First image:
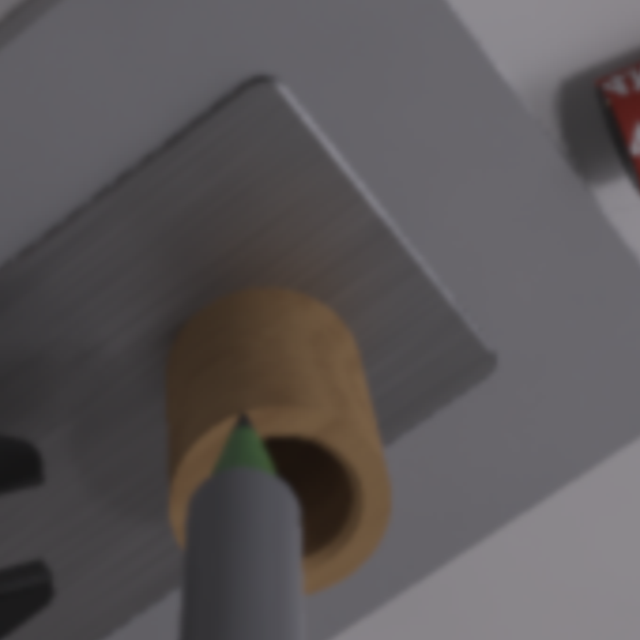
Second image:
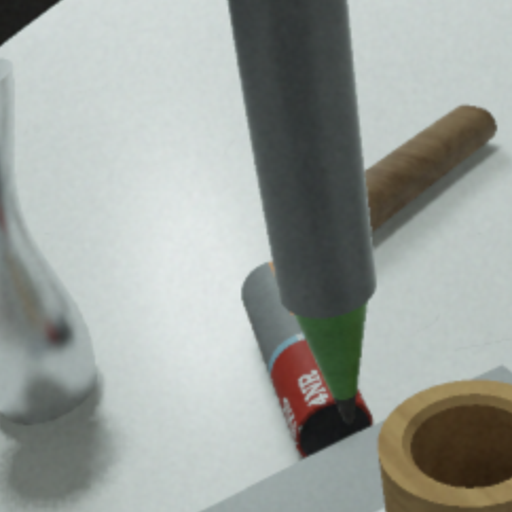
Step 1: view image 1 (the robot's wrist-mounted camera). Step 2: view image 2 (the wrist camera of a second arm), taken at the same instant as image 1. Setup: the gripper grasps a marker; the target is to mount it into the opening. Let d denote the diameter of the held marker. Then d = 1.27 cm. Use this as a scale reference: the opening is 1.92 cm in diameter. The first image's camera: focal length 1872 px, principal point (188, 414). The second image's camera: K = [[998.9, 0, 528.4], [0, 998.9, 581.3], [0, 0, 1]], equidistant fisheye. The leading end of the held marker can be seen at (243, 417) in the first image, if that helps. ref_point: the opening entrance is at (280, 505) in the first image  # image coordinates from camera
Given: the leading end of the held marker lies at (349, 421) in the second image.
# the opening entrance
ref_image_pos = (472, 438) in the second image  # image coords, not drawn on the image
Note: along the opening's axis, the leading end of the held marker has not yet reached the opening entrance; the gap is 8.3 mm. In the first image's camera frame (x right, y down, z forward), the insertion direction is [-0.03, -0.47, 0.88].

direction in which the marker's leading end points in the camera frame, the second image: [-0.01, 0.60, 0.80]
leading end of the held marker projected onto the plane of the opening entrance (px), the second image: (355, 462)
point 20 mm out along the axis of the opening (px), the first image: (292, 589)
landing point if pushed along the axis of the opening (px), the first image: (240, 387)
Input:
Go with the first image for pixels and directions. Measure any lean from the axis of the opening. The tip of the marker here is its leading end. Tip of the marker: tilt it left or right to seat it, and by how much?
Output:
Left by 3.1°
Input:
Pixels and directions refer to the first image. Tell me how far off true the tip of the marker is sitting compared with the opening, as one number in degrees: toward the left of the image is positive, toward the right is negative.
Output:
-3.1°
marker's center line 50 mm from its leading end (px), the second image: (301, 105)
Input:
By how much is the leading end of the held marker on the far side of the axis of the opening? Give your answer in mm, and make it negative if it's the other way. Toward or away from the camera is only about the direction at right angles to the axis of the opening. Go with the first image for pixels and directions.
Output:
-18
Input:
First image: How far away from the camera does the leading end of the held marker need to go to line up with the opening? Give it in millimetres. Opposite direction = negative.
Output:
18
